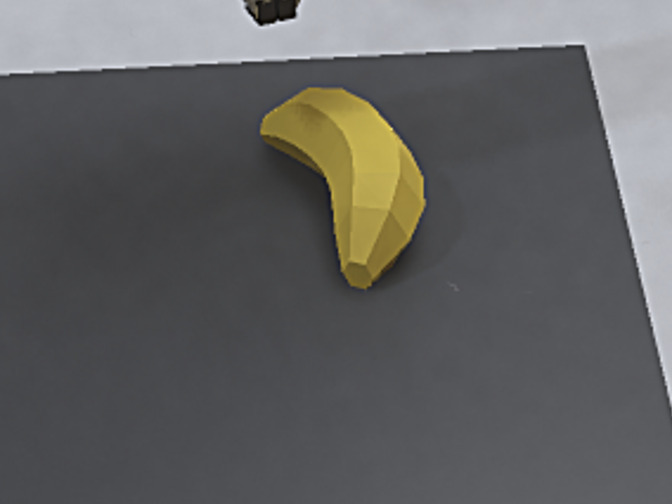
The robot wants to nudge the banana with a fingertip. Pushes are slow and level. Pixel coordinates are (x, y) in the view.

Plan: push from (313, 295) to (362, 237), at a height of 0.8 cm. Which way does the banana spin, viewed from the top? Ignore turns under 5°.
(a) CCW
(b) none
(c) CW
a
